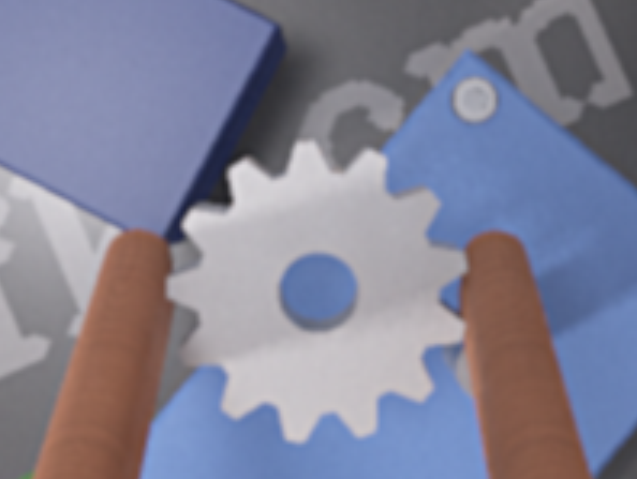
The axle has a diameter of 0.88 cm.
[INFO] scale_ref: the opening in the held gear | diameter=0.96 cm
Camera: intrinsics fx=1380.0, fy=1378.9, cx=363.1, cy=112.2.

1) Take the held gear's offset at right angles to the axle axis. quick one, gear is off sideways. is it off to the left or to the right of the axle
to the left

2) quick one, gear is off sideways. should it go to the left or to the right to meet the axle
to the right

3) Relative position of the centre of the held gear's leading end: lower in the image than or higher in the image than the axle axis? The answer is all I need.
higher

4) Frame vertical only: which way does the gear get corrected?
Toward the bottom

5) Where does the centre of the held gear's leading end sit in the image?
x=318, y=281

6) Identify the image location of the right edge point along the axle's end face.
x=525, y=368

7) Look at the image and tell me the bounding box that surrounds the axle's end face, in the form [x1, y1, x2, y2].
[456, 334, 525, 403]

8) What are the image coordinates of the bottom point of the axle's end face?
x=490, y=403

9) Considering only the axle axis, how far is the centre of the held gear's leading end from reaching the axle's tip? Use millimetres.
Can't tell exactly from nearly end-on: probably 0 to 8 mm. A look from the side would help.

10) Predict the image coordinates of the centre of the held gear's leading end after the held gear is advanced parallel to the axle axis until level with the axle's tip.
x=318, y=279

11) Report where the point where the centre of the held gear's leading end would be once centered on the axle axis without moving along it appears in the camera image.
x=493, y=372

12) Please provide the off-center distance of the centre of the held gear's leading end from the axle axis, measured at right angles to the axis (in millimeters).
24.6 mm
